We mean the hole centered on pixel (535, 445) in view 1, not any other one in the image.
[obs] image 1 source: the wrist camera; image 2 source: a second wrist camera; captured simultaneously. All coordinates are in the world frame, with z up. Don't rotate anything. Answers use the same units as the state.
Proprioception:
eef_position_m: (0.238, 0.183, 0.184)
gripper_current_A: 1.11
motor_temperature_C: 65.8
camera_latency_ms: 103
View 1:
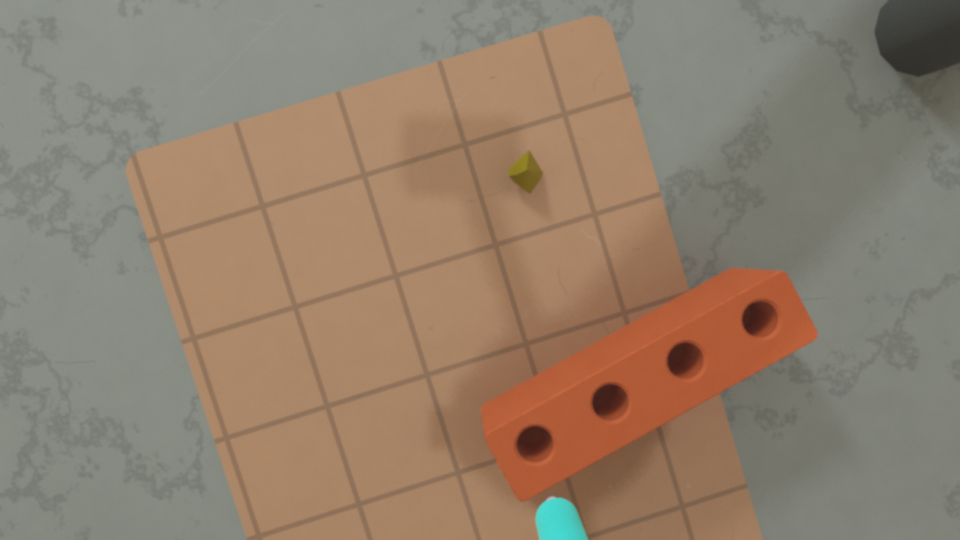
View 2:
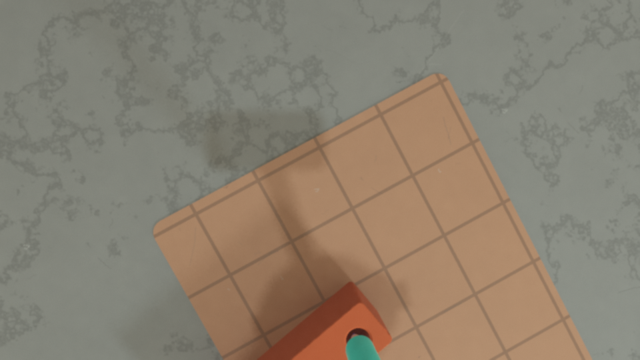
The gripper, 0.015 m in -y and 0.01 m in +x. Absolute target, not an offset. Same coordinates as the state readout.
(0.248, 0.168, 0.184)
